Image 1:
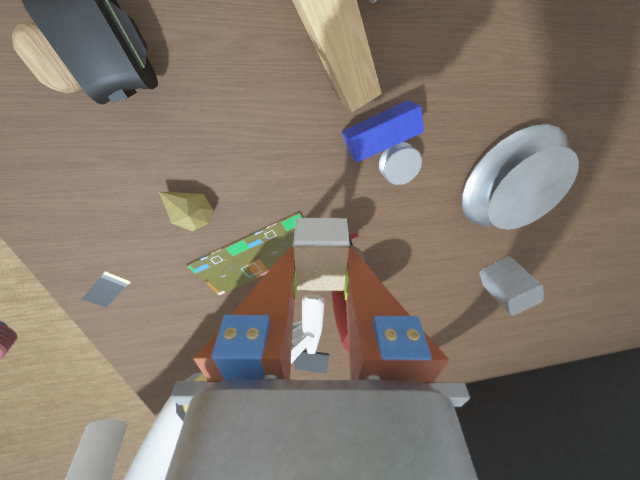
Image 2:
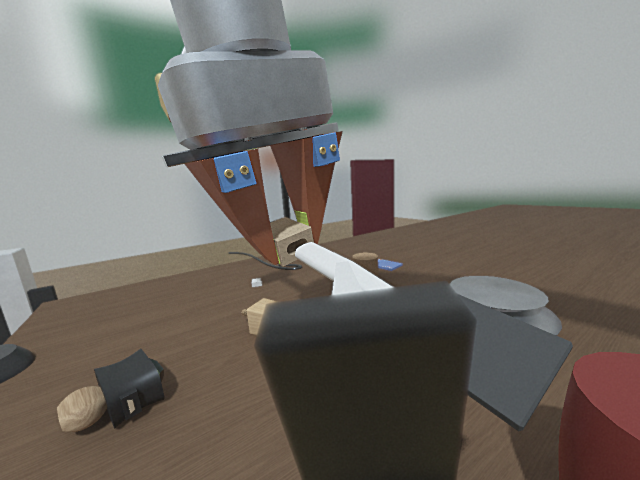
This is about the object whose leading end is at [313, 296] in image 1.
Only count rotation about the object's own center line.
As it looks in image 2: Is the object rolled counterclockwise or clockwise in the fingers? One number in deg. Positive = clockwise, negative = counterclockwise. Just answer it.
-7
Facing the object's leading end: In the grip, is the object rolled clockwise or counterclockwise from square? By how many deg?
7° clockwise
